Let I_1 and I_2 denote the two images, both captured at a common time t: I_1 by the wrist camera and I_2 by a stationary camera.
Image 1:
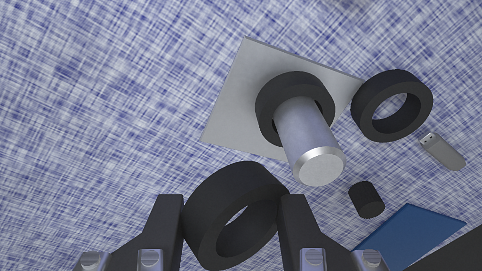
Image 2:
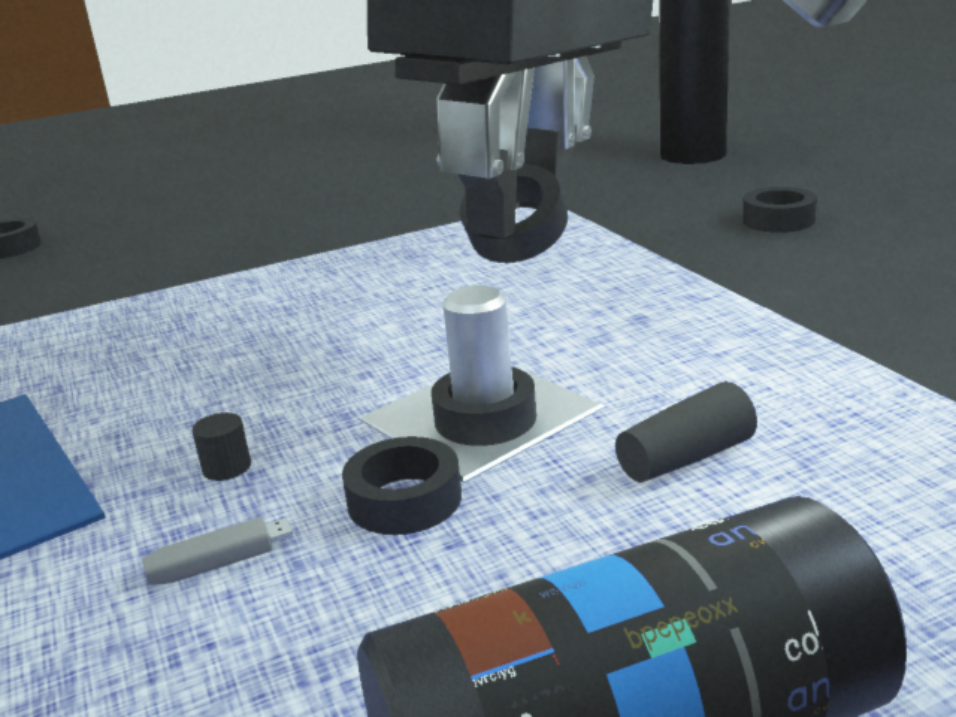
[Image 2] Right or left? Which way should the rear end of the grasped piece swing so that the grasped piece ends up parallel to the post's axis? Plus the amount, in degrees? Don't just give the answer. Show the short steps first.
Leading end at [518, 225]
10 mm back along its center line: [511, 206]
If it were straight, that would be at [516, 198]
The difference has a component of 6.3 px left
At about 2.83 px/mm, that's 6.3 / 2.83 = 2.2 mm
Its rear end leans asin(2.2 / 10) = 13° that way, so its leading end points right
Answer: Right, 13°
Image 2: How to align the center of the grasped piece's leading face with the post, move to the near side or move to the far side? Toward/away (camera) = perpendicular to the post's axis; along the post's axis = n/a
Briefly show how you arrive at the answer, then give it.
Image 2: leading end at [518, 225], post at [473, 294]
Image 1: leading end at [226, 203], post at [321, 170]
Let g be the gap along the axis, d the offset away from image 2's camera, and s the offset to the right in image 2
s ≈ 17.4 mm
In image 2 it looks 23.2 mm out along the axis: 0.92 g + 0.38 d - 0.01 s = 23.2
In image 1 it looks -34.0 mm across the axis (right is positive): -1.0 d - 0.03 s = -34.0
Solving: g = 11.6 mm, d = 33.5 mm
Answer: Near side
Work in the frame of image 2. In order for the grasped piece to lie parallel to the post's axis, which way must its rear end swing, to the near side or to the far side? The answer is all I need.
Far side
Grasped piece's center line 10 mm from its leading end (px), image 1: [242, 223]
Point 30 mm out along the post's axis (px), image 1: [351, 237]
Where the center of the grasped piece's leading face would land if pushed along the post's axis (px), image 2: [520, 255]
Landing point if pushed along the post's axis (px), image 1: [223, 179]
